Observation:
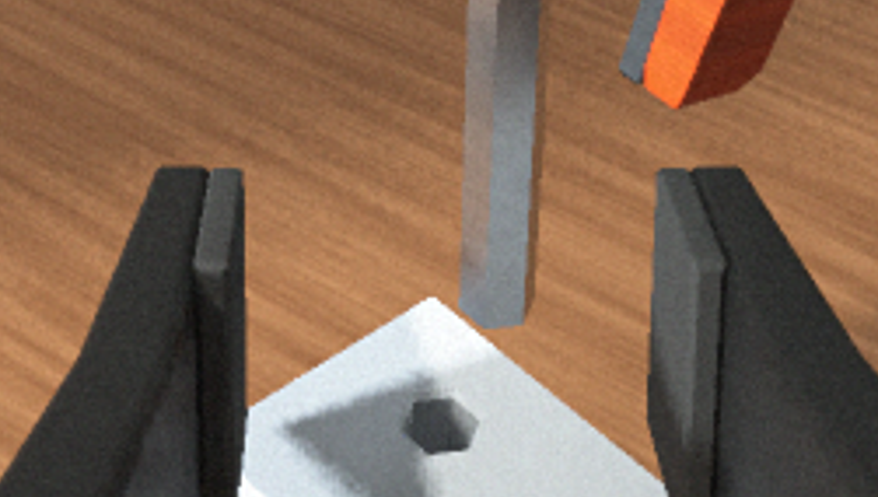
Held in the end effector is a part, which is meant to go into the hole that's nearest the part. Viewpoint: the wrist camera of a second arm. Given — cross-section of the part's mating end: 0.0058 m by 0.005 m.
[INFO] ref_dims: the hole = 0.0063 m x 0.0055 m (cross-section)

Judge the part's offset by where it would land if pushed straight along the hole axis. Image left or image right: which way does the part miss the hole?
Image right
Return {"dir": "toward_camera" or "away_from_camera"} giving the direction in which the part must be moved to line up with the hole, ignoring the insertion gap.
{"dir": "toward_camera"}
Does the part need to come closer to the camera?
Yes.
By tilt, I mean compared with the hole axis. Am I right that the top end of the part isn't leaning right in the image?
Yes
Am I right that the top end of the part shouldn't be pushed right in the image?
No
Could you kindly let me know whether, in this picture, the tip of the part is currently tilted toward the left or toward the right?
The tip is tilted toward the right.
